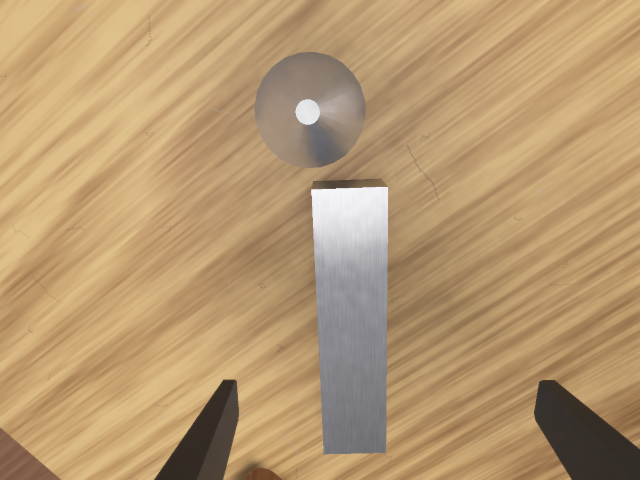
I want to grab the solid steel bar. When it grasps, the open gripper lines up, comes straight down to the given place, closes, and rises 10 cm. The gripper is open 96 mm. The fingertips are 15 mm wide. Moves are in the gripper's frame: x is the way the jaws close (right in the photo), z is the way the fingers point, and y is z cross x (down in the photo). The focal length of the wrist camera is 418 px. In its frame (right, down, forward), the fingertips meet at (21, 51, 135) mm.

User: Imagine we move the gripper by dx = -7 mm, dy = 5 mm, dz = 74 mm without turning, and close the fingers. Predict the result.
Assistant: It's held firmly, and lifts cleanly.

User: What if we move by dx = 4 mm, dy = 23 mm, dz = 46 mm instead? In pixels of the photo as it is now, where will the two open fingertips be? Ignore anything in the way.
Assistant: (270, 373) and (488, 373)

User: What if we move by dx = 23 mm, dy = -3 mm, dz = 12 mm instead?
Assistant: (311, 367) and (589, 368)
